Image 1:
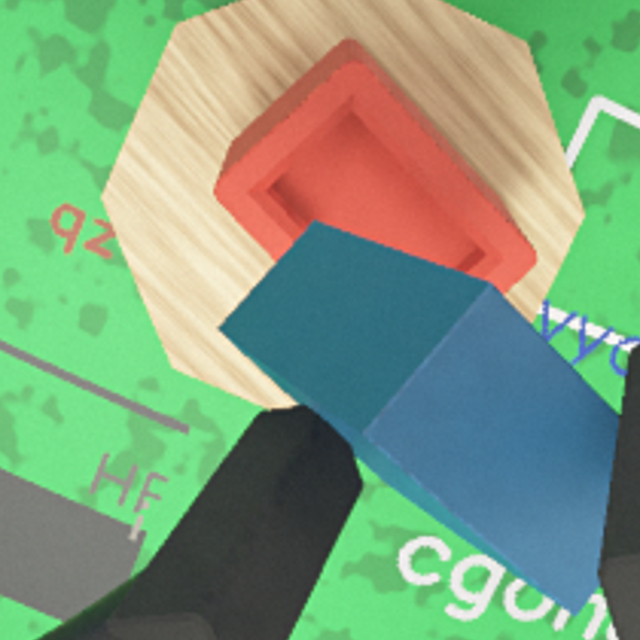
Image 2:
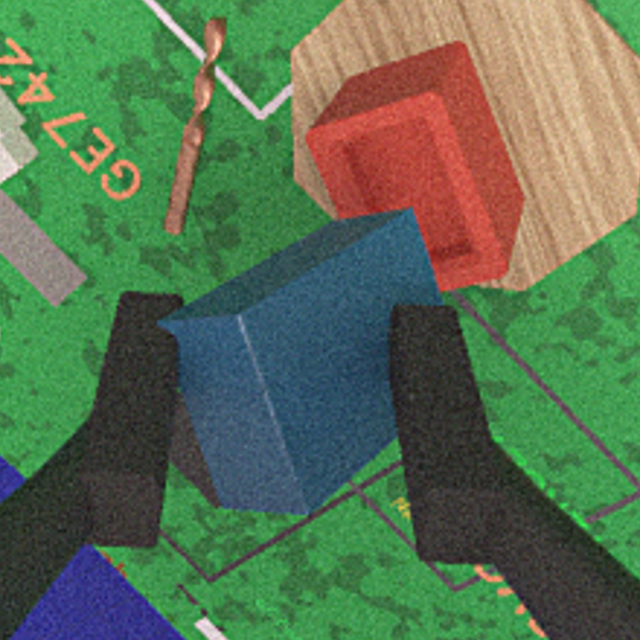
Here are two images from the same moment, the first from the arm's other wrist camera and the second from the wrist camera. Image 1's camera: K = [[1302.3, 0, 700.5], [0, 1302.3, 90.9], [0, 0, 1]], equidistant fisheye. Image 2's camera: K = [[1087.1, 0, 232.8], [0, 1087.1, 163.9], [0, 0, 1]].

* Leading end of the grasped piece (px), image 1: (349, 356)
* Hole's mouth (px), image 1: (377, 226)
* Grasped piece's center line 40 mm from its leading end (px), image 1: (499, 440)
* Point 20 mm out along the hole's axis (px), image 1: (384, 258)
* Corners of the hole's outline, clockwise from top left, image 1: (264, 193), (352, 112), (488, 258), (403, 336)
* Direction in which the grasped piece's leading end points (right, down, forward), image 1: [-0.60, -0.03, 0.80]
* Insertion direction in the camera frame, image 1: [-0.29, -0.13, 0.95]
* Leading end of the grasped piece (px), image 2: (399, 295)
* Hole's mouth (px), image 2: (405, 204)
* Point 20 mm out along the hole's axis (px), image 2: (386, 244)
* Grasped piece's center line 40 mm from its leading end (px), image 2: (260, 394)
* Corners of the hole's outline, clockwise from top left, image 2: (338, 150), (419, 126), (472, 257), (392, 276)
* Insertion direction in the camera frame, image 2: [0.33, -0.38, 0.86]
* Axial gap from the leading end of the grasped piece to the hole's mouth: 45 mm
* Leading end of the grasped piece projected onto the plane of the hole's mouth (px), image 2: (440, 192)
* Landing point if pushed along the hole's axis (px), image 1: (340, 263)
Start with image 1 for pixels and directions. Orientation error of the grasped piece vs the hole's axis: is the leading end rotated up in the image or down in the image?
Down
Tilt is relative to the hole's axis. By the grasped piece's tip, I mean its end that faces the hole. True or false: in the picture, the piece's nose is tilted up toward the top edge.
False
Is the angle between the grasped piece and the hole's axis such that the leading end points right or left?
Left
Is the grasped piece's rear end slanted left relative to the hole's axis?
No
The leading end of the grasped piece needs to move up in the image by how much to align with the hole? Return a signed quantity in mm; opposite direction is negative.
6
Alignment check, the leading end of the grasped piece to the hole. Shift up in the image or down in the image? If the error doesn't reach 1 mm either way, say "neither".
Up
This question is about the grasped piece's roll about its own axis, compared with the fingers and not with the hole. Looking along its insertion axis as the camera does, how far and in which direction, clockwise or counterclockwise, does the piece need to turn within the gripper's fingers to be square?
It needs to turn 27.3° clockwise in the fingers.
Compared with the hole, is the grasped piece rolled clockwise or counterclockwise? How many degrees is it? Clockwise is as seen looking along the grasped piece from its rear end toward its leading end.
Counterclockwise, 0.3 degrees
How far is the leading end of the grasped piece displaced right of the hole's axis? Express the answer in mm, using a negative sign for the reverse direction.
-6
